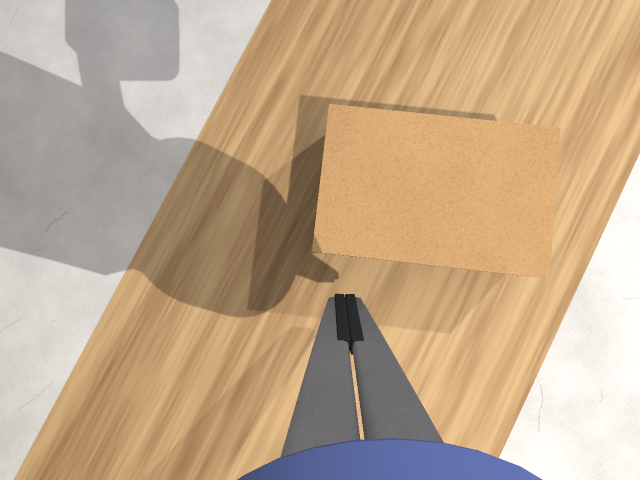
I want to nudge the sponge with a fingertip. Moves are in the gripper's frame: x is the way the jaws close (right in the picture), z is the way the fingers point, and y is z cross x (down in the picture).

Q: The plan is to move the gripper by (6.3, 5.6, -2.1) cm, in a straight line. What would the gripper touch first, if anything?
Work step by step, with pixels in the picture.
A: Path of the gripper's tip: (344, 299) to (477, 429)
Height above the table: 1.8 cm to 1.8 cm
Nothing is in the way.
Answer: Nothing

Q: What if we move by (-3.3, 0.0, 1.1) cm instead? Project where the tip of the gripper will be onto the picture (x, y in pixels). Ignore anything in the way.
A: (280, 288)
